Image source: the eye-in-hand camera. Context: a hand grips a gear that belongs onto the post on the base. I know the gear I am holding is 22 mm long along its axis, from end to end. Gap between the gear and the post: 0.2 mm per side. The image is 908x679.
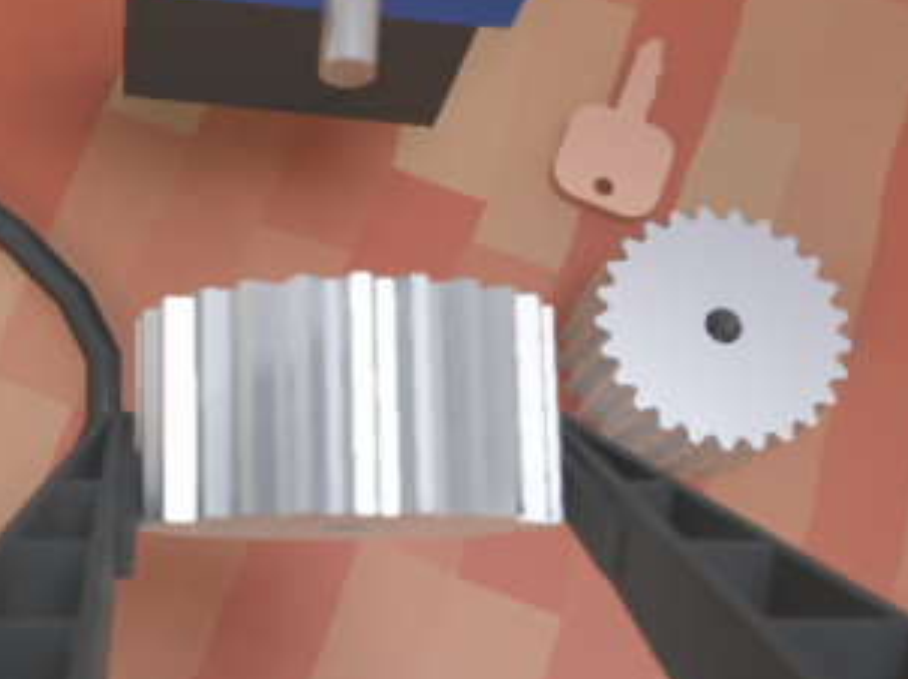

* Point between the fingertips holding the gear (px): (331, 434)
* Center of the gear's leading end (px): (340, 322)
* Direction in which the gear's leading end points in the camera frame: [0.00, -0.99, 0.16]
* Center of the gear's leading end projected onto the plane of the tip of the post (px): (354, 103)
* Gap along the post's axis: 27.1 mm
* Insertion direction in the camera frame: [0.09, -0.95, 0.30]
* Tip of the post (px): (347, 72)
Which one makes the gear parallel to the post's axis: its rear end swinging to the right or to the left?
Left
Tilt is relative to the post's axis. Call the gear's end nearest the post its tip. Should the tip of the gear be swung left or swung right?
It should be swung right.
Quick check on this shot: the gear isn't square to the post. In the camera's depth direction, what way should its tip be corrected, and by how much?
Away from the camera, 9°
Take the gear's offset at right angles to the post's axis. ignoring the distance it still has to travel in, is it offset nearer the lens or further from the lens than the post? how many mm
further from the lens, 6.8 mm
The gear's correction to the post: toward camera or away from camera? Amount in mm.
Toward camera, 6.8 mm.
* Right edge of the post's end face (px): (375, 73)
